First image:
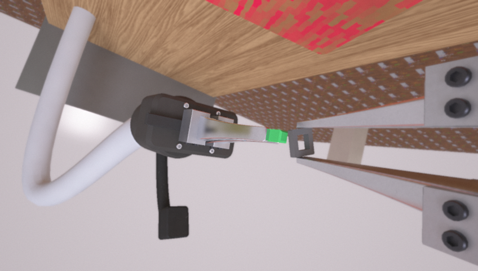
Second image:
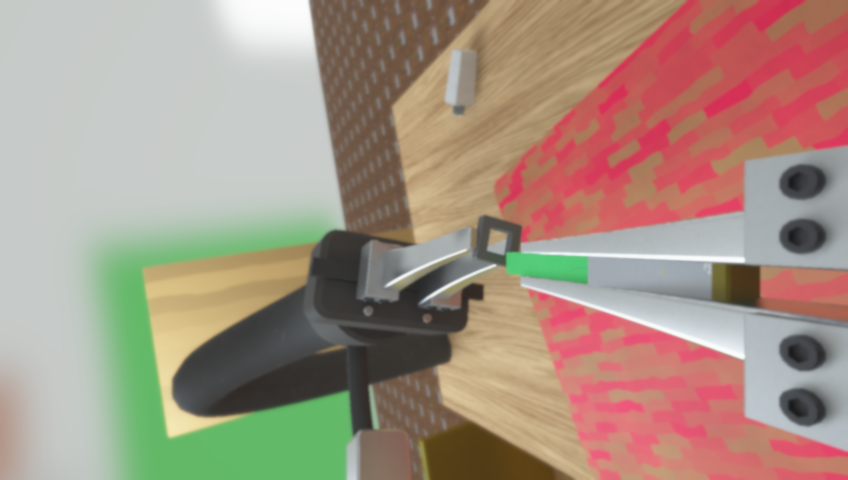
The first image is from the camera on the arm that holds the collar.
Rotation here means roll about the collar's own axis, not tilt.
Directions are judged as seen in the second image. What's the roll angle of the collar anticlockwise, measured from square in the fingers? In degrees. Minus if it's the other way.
-4.3
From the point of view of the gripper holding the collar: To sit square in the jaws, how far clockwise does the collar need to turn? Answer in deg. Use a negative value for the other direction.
4.3
